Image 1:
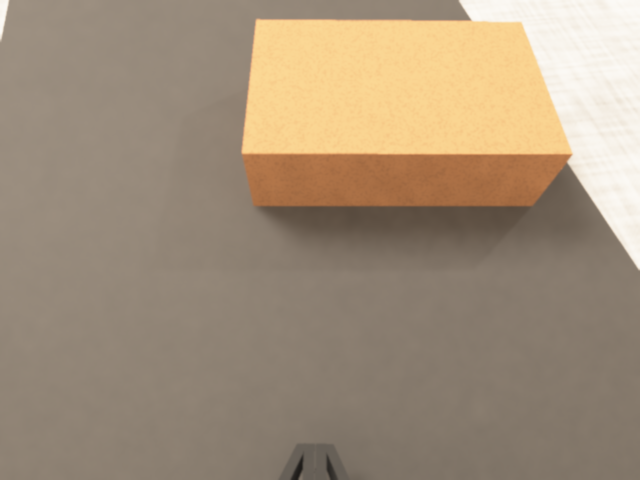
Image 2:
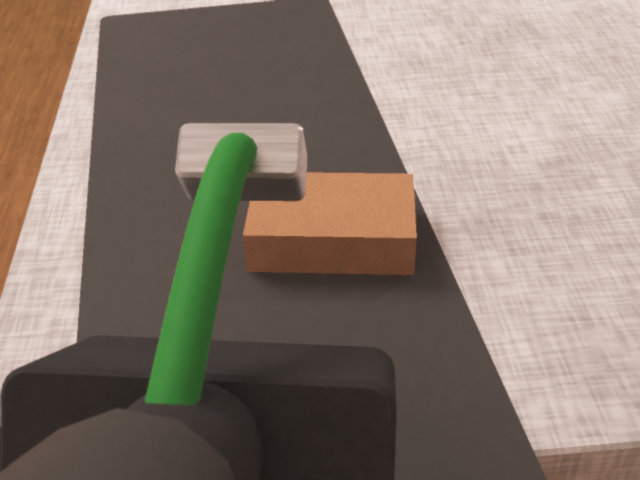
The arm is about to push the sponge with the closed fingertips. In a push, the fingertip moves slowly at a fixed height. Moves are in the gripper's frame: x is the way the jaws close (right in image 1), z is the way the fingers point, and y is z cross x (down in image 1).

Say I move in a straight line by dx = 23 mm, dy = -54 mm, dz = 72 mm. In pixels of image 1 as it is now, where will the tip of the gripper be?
(390, 147)

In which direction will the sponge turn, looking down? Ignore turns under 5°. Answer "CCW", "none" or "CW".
none
